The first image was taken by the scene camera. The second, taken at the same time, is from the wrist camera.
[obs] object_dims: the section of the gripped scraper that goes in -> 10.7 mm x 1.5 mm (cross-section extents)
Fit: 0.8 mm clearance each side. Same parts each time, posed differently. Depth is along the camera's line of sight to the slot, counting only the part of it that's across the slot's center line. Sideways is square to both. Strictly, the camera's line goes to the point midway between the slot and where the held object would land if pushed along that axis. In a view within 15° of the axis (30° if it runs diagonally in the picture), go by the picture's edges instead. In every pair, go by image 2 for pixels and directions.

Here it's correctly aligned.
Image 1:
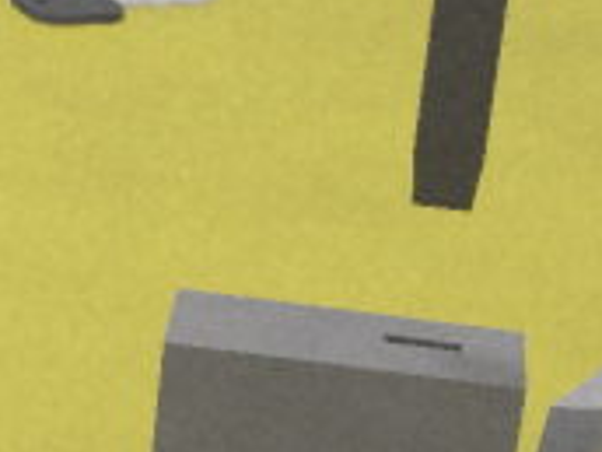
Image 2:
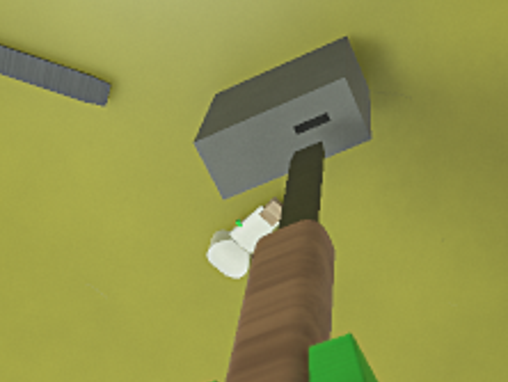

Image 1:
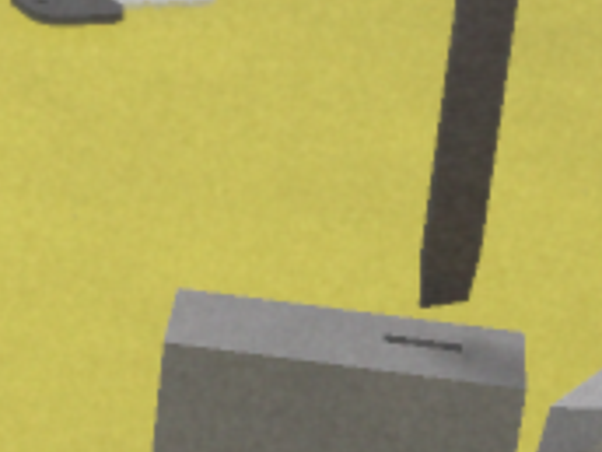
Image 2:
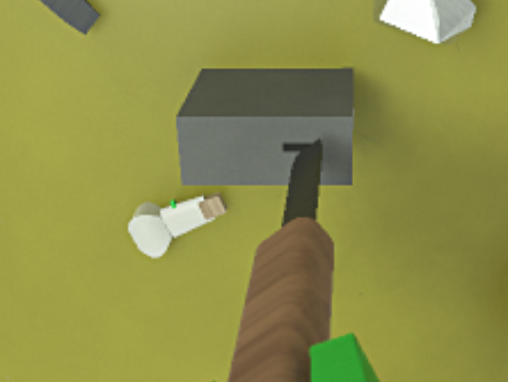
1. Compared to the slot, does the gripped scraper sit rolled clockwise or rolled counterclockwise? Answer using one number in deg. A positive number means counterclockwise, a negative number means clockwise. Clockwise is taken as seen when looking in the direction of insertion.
38

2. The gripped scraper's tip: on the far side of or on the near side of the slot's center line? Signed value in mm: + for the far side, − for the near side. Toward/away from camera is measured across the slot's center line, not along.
-2

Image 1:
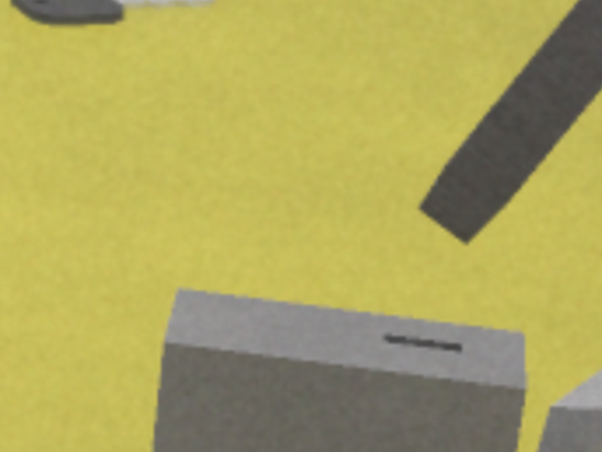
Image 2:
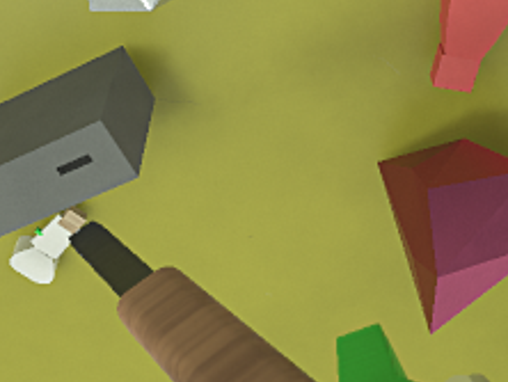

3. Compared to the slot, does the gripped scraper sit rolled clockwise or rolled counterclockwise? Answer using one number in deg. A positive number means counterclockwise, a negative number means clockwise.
0

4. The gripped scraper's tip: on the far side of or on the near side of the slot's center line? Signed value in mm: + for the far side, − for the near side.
7
